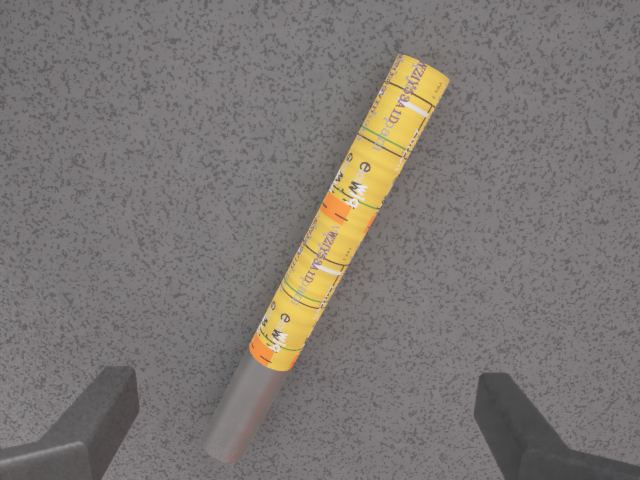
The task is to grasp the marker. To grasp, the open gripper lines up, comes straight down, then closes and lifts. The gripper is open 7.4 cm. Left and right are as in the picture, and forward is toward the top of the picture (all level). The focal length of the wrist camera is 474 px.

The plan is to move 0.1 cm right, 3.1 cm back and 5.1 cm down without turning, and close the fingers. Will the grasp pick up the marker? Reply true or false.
true

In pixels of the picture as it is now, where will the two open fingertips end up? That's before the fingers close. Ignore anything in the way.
(205, 376) and (422, 380)

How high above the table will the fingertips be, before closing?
0.7 cm
